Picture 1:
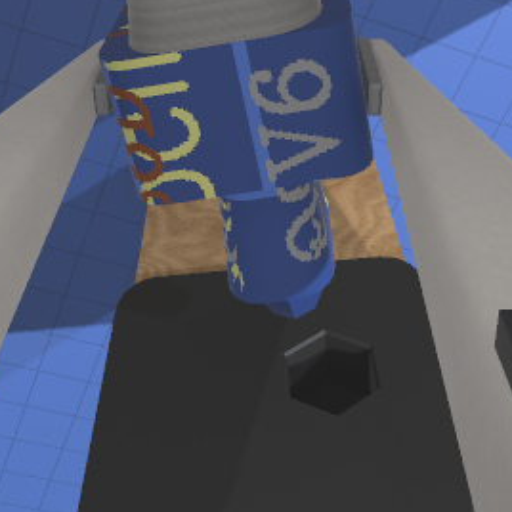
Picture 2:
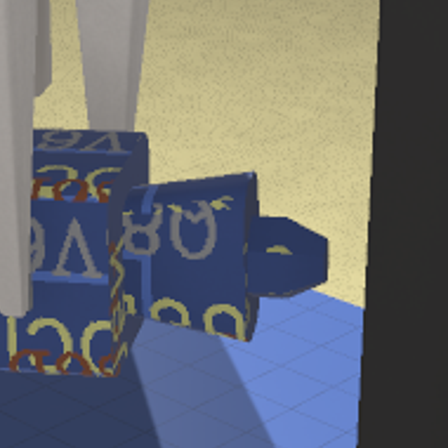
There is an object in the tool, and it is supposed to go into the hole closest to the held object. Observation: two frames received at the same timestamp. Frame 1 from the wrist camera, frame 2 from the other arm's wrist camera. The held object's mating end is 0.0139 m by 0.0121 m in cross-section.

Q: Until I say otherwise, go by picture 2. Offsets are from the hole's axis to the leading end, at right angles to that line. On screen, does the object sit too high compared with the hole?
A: No
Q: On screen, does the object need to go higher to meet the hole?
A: Yes
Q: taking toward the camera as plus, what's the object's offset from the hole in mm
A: +3.5 mm
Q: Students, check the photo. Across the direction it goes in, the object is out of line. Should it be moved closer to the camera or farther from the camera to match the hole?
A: Farther
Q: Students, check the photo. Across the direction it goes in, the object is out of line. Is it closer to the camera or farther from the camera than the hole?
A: Closer
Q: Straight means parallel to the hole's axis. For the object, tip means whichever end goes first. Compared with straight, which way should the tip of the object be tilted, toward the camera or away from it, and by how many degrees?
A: Toward the camera, 5°
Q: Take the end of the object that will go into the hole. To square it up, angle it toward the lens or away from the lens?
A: Toward the lens
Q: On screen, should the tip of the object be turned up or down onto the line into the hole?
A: down
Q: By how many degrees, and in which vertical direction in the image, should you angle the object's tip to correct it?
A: 5° down
